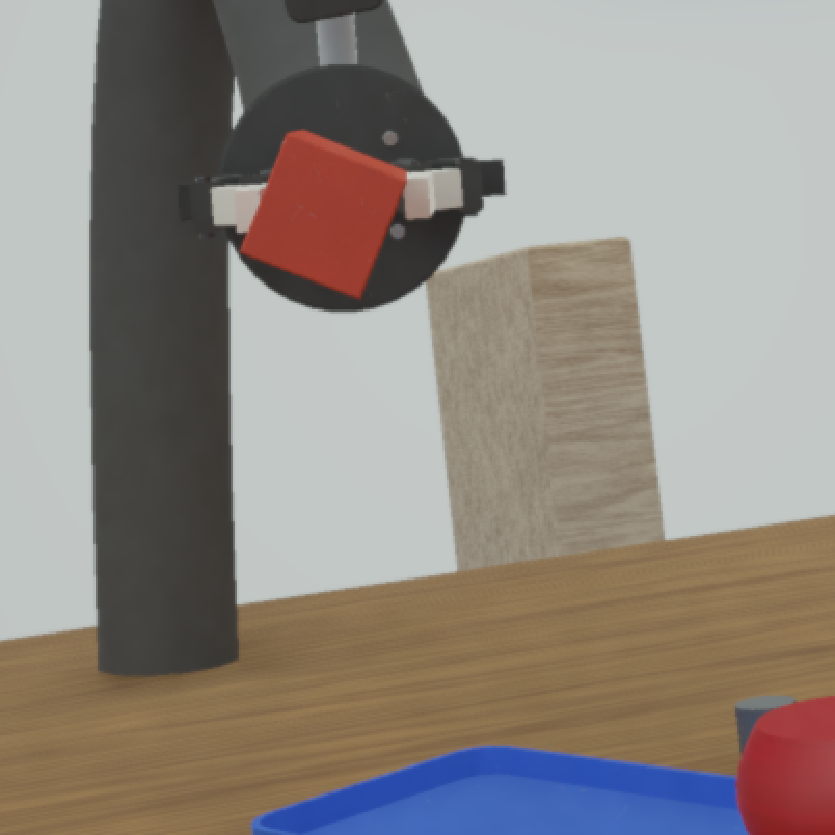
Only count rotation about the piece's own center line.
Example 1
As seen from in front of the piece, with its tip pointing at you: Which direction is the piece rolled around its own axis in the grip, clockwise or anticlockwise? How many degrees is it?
Clockwise, 26.3°

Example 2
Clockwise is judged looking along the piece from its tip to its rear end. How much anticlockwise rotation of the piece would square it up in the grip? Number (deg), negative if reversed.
26.3

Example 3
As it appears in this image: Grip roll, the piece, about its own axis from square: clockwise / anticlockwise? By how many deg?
Clockwise, 26.3°

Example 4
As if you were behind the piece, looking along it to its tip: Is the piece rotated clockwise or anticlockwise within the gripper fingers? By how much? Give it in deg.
Anticlockwise, 26.3°
